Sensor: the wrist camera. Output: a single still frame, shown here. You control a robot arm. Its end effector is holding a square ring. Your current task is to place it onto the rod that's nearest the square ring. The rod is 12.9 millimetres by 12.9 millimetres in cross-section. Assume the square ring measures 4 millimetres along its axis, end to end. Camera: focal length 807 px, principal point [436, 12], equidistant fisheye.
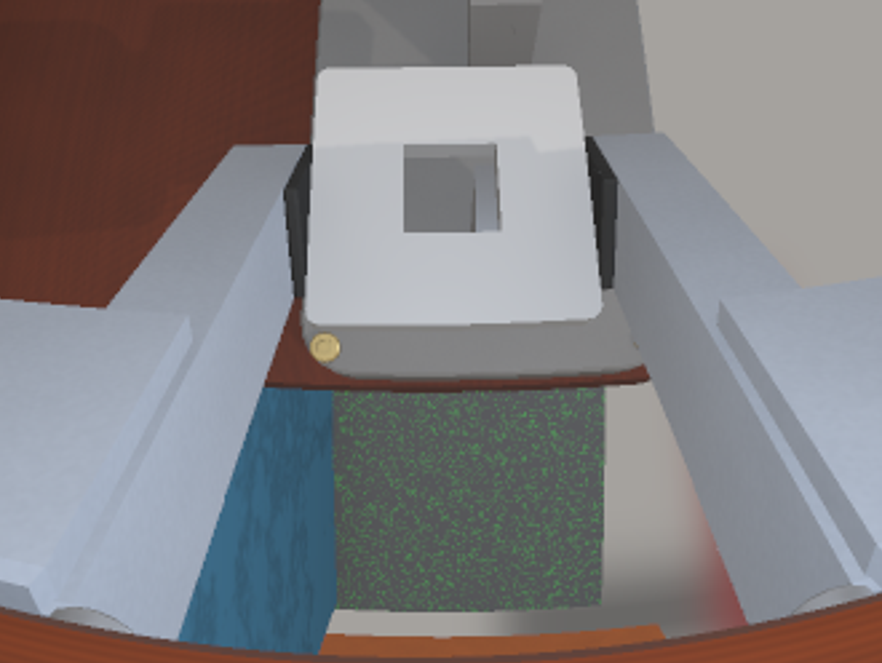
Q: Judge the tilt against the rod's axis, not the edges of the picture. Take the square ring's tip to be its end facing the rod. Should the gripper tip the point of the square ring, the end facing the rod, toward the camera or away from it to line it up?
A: Away from it

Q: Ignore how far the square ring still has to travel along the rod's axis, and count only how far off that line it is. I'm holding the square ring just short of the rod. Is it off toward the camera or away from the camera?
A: It's off toward the camera.

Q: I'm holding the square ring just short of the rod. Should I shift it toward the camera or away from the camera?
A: I should shift it away from the camera.

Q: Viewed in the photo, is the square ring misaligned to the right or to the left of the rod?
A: Left

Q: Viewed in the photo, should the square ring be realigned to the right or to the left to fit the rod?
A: Right
